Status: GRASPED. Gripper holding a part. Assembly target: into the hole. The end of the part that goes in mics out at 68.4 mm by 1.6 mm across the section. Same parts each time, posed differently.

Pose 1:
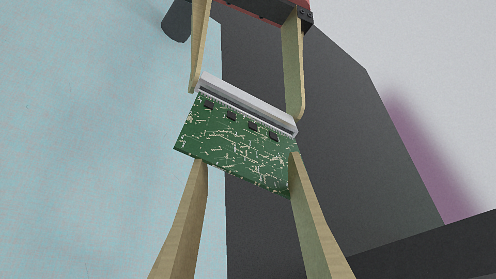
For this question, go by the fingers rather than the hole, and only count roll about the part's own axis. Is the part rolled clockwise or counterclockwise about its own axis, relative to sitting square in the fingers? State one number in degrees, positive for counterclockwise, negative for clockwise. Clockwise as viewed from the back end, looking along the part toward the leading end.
-29
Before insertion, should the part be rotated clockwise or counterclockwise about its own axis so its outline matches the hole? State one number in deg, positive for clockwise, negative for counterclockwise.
0
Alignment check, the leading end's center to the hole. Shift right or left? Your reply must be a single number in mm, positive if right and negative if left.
-0.2
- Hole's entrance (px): (248, 111)
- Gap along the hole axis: 8.7 mm

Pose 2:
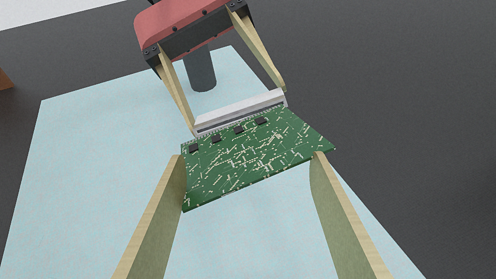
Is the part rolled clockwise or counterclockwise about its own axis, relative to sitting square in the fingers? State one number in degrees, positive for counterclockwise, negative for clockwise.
18
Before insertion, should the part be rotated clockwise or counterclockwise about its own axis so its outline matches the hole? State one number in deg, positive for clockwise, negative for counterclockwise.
-2
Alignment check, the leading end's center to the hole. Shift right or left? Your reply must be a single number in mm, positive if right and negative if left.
4.6
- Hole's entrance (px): (239, 118)
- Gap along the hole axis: 33.5 mm

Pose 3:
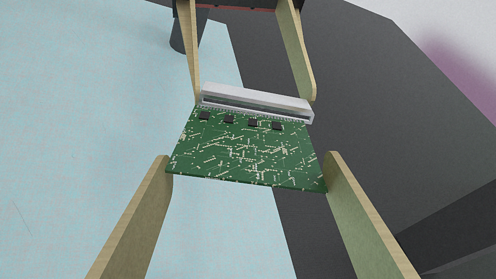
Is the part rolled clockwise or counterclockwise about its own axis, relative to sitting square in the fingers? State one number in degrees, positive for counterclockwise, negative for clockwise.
-10
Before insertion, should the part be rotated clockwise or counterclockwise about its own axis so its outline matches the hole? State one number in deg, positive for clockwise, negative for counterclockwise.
2
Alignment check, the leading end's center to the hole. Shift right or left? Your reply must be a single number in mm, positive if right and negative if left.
4.8
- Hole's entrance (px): (257, 109)
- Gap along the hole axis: 4.4 mm
